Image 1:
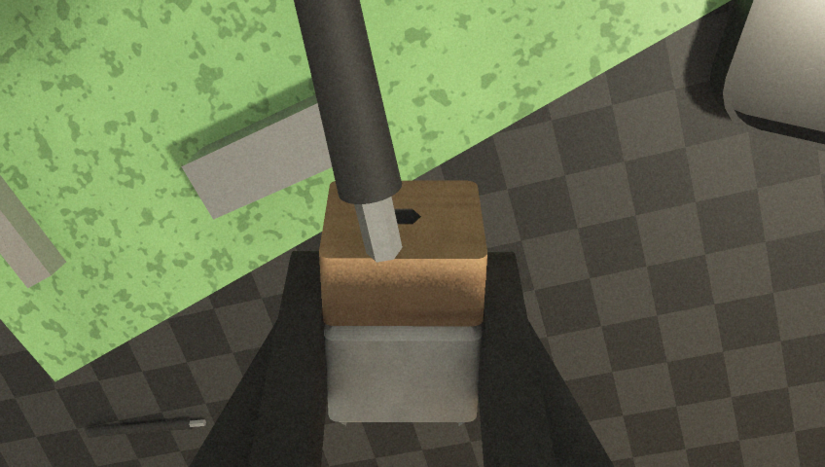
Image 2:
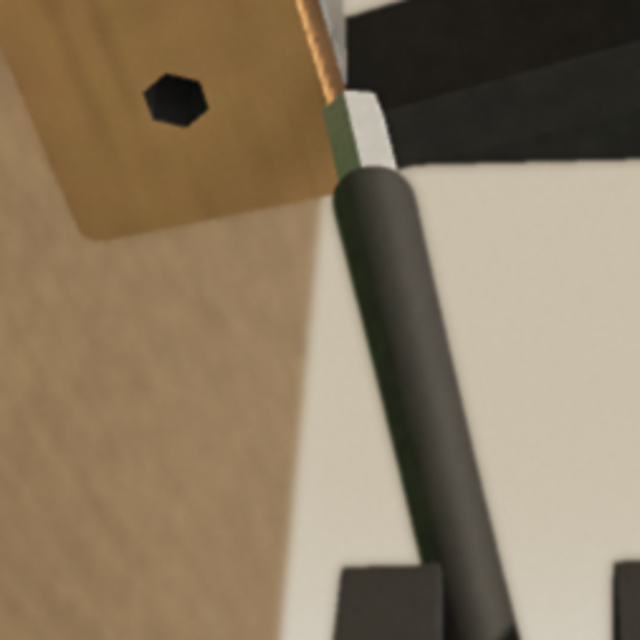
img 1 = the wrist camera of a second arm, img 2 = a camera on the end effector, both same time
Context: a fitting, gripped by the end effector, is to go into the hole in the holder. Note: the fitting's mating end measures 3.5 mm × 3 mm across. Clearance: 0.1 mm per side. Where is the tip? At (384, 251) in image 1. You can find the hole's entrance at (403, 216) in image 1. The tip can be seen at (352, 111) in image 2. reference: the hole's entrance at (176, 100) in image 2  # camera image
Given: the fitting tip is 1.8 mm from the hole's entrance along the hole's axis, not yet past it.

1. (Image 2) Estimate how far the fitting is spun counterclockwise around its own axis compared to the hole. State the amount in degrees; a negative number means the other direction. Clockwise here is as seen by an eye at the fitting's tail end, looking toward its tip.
3.1
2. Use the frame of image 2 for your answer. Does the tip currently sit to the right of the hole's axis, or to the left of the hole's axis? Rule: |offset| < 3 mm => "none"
Right
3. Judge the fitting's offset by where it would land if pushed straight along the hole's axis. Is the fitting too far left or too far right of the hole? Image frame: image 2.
right
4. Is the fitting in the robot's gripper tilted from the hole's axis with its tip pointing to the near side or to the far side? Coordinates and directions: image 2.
Near side
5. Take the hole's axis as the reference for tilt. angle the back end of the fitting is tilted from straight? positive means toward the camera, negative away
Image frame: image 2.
-7.6°
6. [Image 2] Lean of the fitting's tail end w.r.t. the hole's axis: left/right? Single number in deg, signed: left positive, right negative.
-8.4
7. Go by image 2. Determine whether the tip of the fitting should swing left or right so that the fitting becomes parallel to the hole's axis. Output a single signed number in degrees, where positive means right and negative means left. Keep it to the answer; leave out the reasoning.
8.4
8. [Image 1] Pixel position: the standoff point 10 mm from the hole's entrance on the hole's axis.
(403, 131)
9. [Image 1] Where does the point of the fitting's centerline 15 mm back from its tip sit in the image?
(353, 117)
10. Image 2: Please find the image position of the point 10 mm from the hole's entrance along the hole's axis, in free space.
(169, 208)
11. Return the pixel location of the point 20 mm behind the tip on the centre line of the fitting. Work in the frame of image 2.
(416, 378)
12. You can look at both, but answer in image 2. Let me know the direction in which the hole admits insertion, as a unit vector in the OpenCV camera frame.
[-0.09, -0.70, 0.71]
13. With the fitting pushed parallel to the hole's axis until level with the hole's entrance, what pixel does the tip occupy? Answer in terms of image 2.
(351, 93)
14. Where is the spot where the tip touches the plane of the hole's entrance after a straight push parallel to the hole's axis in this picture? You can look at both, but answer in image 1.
(384, 266)
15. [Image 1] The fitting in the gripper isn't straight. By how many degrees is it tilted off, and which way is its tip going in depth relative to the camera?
5.9°, tip away from the camera
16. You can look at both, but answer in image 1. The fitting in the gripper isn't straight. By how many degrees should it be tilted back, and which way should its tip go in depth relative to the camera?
5.9°, tip toward the camera
